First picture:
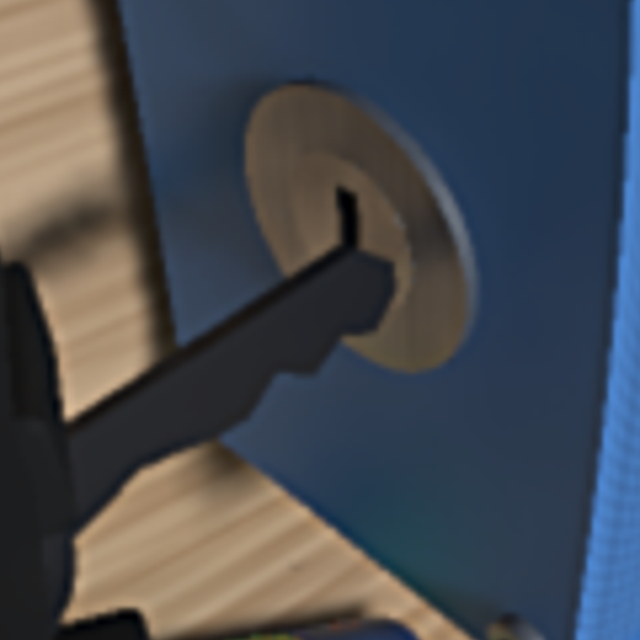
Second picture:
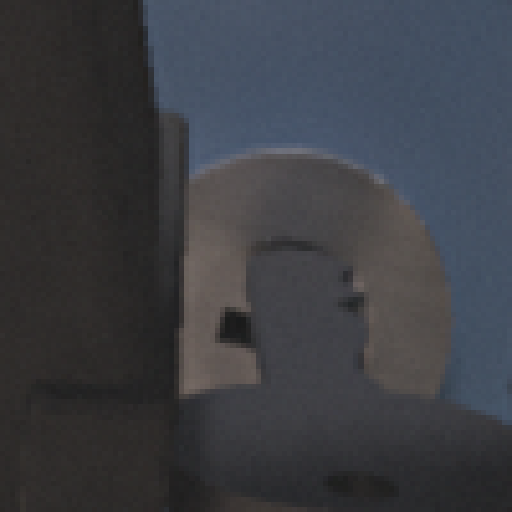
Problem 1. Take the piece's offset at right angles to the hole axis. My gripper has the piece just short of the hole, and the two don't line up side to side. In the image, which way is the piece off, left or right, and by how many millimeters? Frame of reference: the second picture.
Right, 2.6 mm
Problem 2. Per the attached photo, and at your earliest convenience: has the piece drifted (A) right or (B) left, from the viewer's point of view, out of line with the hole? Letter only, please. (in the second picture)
A
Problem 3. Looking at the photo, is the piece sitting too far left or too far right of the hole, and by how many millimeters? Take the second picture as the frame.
Too far right, 2.6 mm
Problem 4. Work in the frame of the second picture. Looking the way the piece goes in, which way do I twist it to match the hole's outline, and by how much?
Clockwise, 10°
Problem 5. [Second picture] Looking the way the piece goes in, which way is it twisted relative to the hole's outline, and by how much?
Counterclockwise, 10°
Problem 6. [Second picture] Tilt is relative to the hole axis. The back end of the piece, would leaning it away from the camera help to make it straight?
Yes
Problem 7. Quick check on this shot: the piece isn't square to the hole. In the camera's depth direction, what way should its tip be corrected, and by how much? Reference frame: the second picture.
Toward the camera, 2°
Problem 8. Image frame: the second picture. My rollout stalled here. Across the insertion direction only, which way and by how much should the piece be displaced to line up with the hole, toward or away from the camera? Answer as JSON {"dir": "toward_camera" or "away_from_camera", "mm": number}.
{"dir": "away_from_camera", "mm": 5.1}
